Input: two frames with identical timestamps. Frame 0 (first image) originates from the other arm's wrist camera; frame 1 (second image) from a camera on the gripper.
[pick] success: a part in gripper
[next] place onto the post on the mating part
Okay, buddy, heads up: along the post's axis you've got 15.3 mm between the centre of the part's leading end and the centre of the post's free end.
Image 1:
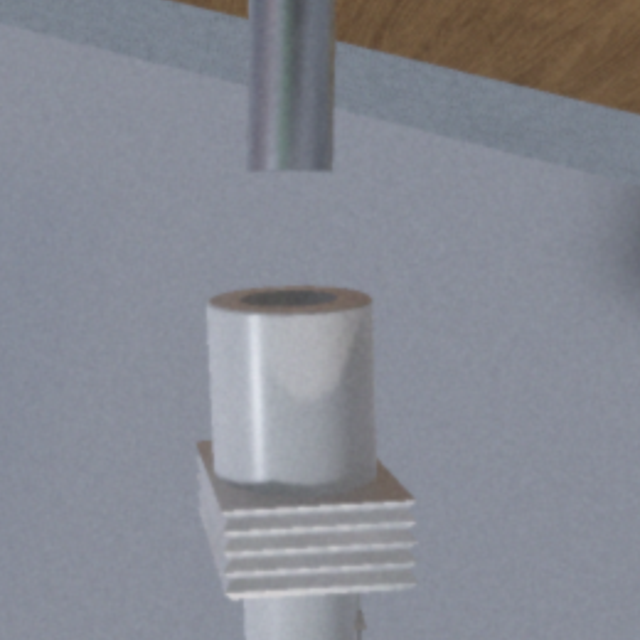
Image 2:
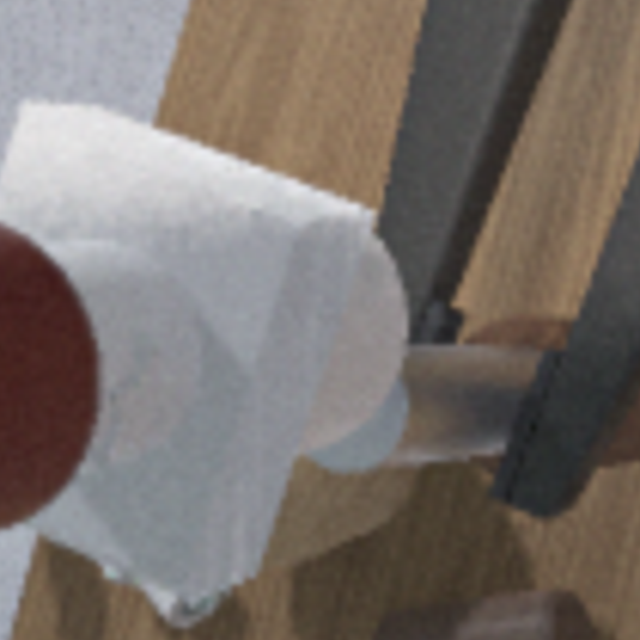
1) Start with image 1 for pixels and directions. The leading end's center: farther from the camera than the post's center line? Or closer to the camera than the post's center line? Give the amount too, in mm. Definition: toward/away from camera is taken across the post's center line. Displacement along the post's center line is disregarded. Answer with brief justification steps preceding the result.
Image 1: leading end at [288, 298], post at [288, 171]
Image 2: leading end at [286, 321], post at [346, 407]
Let g be the gap along the axis, d the offset away from image 1's camera, and s the offset to the right in image 1
s ≈ 0.2 mm
In image 1 it looks 15.1 mm out along the axis: 1.0 g + 0.03 d = 15.1
In image 2 it looks -6.6 mm across the axis (down is positive): 0.98 d + 0.21 s = -6.6
Solving: g = 15.3 mm, d = -6.8 mm
So: 6.8 mm closer
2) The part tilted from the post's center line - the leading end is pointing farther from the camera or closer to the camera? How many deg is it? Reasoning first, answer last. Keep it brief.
Leading end at [288, 298]
30 mm back along its center line: [297, 539]
If it were straight, that would be at [283, 545]
The difference has a component of 6.0 px farther from the camera
At about 2.82 px/mm, that's 6.0 / 2.82 = 2.1 mm
Its back end leans asin(2.1 / 30) = 4° that way, so its leading end points closer to the camera
So: 4° closer
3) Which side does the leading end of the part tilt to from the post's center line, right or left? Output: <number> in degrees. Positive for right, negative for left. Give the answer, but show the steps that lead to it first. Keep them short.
Leading end at [288, 298]
30 mm back along its center line: [297, 539]
If it were straight, that would be at [283, 545]
The difference has a component of 14.0 px right
At about 8.43 px/mm, that's 14.0 / 8.43 = 1.7 mm
Its back end leans asin(1.7 / 30) = 3° that way, so its leading end points left
So: -3
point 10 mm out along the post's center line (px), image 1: [287, 251]
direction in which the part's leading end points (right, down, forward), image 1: [-0.06, -0.99, -0.11]
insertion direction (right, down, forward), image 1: [0.01, -1.00, -0.05]
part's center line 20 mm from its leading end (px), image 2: [176, 339]
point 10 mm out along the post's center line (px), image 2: [298, 409]
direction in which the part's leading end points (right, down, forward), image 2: [0.28, -0.10, 0.96]
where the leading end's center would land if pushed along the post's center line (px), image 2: [361, 325]
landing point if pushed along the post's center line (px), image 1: [290, 169]
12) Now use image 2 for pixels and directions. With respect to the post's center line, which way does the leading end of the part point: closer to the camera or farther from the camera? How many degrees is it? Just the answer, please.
2° farther
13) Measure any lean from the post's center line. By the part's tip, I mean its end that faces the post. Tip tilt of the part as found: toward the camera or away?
As found, the tip is tilted 2° away from the camera.
